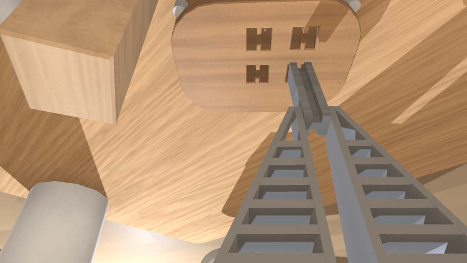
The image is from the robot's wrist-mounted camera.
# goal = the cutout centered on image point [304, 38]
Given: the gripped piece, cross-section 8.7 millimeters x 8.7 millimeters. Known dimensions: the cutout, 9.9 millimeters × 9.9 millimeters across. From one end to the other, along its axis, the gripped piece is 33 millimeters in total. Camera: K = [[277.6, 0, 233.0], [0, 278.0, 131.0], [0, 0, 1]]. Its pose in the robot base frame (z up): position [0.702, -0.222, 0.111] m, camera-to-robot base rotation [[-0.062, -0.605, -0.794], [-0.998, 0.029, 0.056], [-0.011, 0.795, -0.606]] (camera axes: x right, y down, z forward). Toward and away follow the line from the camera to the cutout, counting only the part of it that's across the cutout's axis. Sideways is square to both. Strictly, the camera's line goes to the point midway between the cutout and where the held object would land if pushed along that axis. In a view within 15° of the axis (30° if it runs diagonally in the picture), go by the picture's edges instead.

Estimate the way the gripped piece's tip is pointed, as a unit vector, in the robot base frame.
[-0.15, 0.02, -0.99]

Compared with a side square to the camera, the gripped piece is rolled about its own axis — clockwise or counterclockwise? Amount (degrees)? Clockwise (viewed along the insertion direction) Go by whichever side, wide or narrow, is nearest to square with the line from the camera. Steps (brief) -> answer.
Across its tip, its midline runs from (288, 71) to (309, 71)
Square to the camera, that would run from (288, 75) to (309, 67)
So it's rolled about 22° clockwise
=> clockwise, 22 degrees

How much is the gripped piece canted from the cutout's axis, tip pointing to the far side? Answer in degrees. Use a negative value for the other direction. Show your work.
Tip at (298, 71)
30 mm back along its center line: (313, 119)
If it were straight, that would be at (310, 128)
The difference has a component of 7.5 px to the near side
At about 1.76 px/mm, that's 7.5 / 1.76 = 4.3 mm
Its back end leans asin(4.3 / 30) = 8° that way, so its tip points to the far side
=> 8

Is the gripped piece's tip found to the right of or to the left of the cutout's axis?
left

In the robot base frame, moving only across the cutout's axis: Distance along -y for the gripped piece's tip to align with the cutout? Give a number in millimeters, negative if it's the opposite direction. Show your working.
Move right ≈ 4.9 mm, along [0.29, -0.96, 0.00]
Move to the far side ≈ -10.4 mm, along [-0.96, -0.29, 0.00]
y: 4.9 × -0.96 + -10.4 × -0.29 = -1.7 mm
=> 1.7

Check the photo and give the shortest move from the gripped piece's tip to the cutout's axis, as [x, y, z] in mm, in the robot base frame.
[11.4, -1.6, 0.0]

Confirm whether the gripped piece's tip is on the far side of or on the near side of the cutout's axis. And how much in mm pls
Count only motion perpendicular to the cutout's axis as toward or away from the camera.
far side, 10.4 mm

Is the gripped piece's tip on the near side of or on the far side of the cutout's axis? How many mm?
far side, 10.4 mm
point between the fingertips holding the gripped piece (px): (311, 113)
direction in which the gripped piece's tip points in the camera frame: [0.00, -0.69, 0.72]

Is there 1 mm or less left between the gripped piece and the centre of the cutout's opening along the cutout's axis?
no
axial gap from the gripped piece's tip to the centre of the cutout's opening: 6.2 mm
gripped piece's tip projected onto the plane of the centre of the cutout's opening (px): (297, 62)
